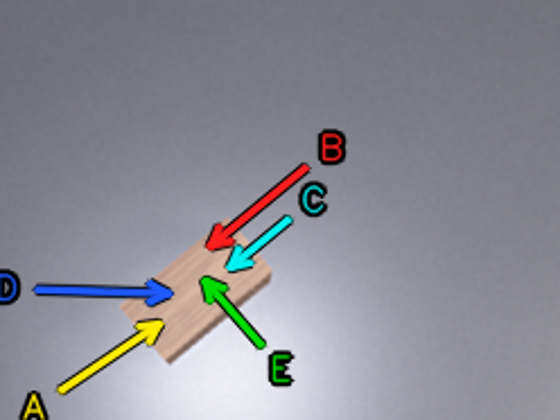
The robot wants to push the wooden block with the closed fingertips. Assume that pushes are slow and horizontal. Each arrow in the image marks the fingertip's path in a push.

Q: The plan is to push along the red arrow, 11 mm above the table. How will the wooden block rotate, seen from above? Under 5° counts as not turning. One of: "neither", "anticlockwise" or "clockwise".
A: anticlockwise
